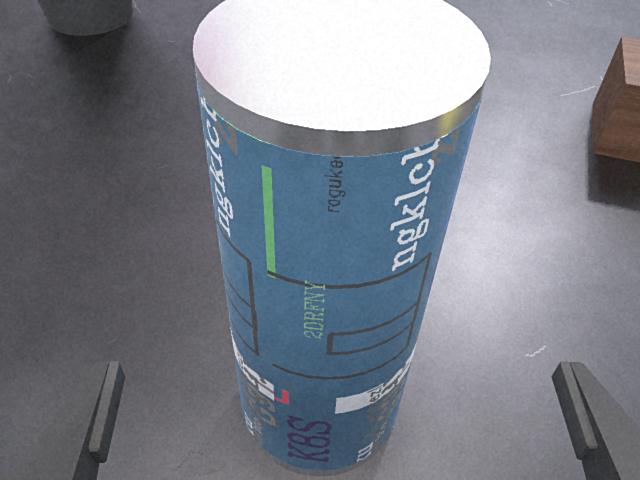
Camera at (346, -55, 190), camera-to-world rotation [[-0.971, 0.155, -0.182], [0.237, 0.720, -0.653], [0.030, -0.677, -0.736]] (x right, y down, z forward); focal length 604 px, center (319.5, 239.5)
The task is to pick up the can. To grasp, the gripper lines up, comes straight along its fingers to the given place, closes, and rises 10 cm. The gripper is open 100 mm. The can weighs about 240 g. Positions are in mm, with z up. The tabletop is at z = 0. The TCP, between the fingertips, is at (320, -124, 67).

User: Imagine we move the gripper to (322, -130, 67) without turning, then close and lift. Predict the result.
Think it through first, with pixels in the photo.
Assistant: Open fingertips: (112, 345) and (532, 345)
Their height above the table: 67 mm
Way in: clear.
The fingers overlap it by 5 mm from their tips.
They meet a corner or a slope.
That's too steep for friction to hold.
Answer: It slips out as the fingers close.

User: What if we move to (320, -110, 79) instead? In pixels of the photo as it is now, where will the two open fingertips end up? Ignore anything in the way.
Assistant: (112, 398) and (606, 397)

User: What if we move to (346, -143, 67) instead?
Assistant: (10, 321) and (422, 321)
